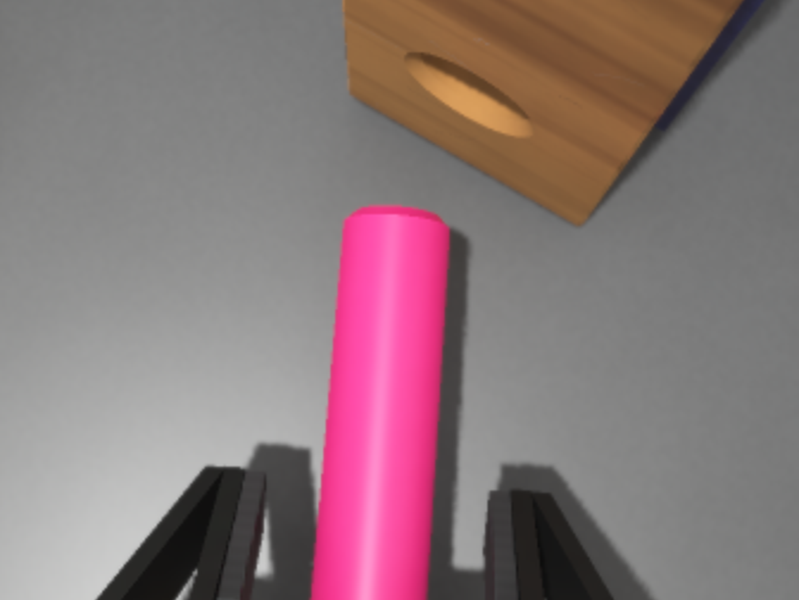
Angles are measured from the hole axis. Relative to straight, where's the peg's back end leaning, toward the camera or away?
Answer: It's leaning toward the camera.
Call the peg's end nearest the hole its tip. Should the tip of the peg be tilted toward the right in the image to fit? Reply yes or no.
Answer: yes
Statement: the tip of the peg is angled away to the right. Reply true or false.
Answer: false
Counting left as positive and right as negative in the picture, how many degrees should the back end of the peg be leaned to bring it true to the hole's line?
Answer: 26°
